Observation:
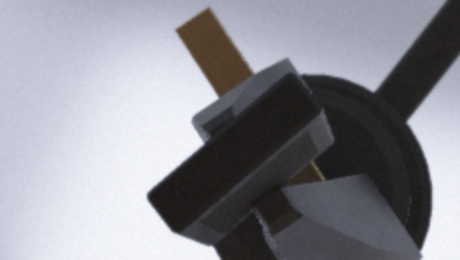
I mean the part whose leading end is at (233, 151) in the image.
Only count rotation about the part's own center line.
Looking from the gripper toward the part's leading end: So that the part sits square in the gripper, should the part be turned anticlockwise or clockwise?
anticlockwise
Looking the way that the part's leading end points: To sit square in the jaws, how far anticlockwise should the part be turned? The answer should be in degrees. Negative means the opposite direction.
7
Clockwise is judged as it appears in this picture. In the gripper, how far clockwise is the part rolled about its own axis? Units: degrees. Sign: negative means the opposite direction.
-7
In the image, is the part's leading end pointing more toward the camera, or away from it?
toward
